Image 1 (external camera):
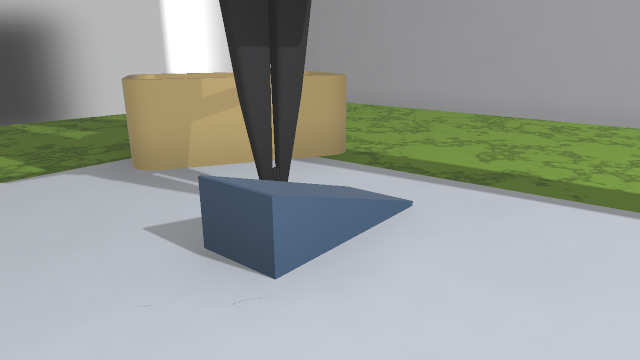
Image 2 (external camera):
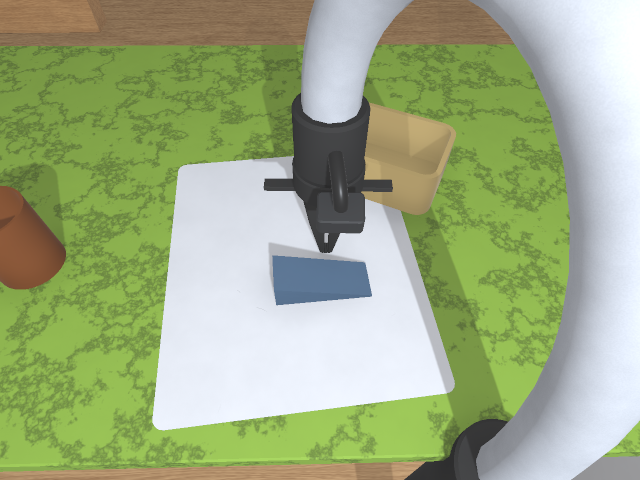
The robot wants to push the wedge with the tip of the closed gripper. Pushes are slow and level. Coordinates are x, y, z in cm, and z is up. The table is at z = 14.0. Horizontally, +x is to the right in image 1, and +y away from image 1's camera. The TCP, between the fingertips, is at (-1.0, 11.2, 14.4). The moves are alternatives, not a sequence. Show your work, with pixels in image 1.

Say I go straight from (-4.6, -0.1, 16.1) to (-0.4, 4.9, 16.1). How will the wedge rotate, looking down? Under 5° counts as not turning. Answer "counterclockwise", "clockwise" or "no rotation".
Center of mass: (300, 211)
Path: (138, 251) to (273, 203)
Looking along the push, its line passes 0.1 cm right of the center of mass.
That leaves almost no lever to turn it.
Answer: no rotation

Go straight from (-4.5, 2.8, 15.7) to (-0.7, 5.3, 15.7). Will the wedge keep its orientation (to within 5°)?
Center of mass: (300, 211)
Path: (169, 230) to (268, 209)
Looking along the push, its line passes 0.1 cm right of the center of mass.
That leaves almost no lever to turn it.
Answer: Yes.
